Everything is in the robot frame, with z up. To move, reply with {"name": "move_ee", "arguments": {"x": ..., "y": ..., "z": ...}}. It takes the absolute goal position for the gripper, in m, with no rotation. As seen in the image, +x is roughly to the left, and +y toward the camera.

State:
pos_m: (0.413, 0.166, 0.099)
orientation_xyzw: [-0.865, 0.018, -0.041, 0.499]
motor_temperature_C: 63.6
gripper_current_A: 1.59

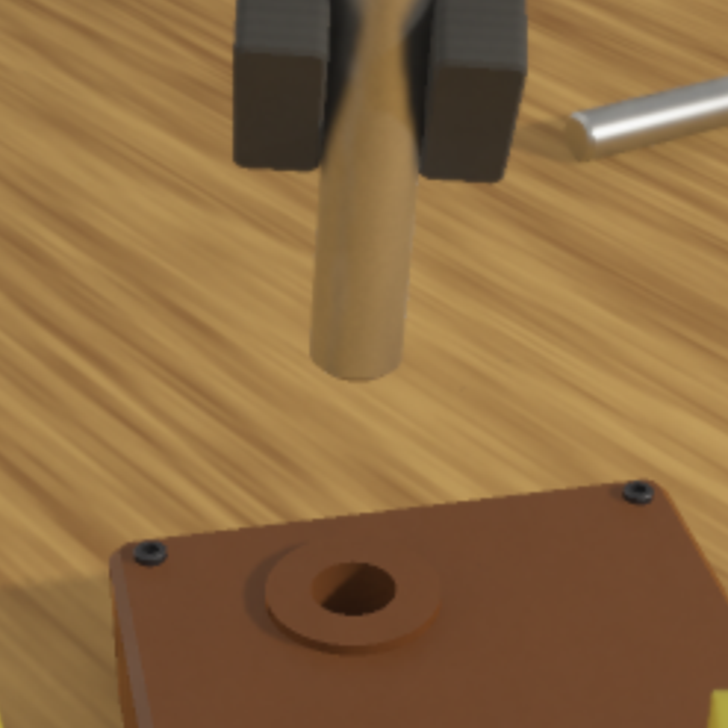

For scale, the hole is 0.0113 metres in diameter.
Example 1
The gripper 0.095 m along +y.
{"name": "move_ee", "arguments": {"x": 0.413, "y": 0.261, "z": 0.099}}

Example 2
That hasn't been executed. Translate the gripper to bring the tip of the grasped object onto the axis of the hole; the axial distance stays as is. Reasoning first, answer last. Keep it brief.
Now at (0.413, 0.166, 0.099)
Move by (-0.001, -0.005, 0.000)
x: 0.413 - 0.001 = 0.412
y: 0.166 - 0.005 = 0.161
z: 0.099 + 0.000 = 0.099
Answer: {"name": "move_ee", "arguments": {"x": 0.412, "y": 0.161, "z": 0.099}}
